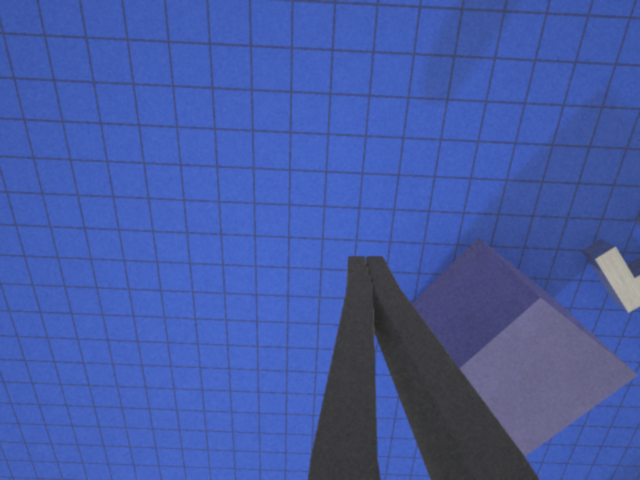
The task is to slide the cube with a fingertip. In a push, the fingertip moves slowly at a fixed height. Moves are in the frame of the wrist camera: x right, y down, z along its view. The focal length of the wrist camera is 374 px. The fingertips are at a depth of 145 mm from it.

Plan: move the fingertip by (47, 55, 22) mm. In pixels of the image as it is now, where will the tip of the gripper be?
(463, 393)

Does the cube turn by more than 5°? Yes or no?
Yes
